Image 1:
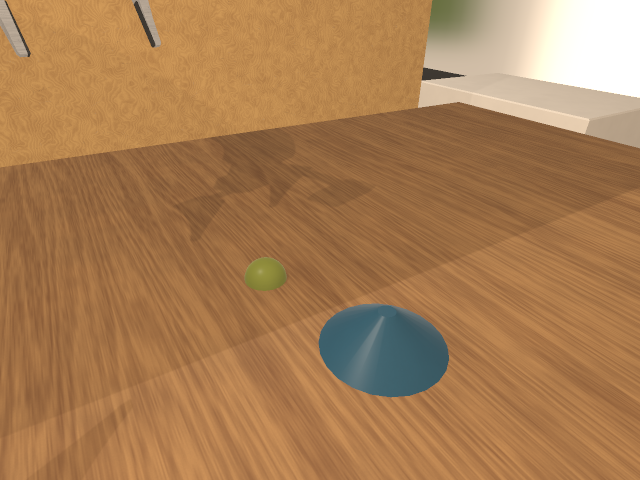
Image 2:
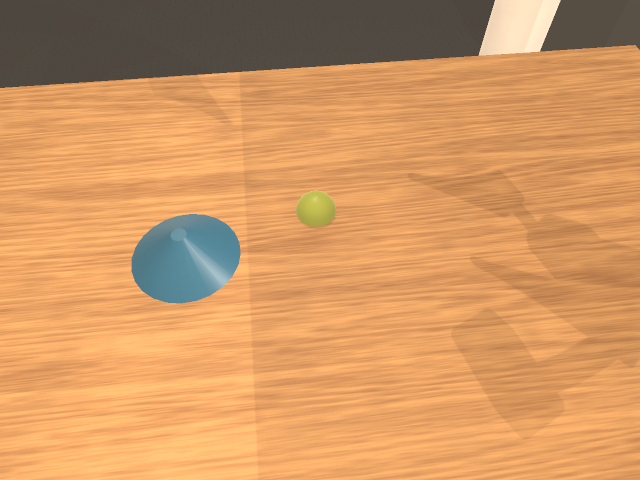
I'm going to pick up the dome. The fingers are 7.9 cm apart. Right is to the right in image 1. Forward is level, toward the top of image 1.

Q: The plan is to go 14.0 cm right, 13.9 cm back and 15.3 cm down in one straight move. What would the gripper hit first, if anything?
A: The cone
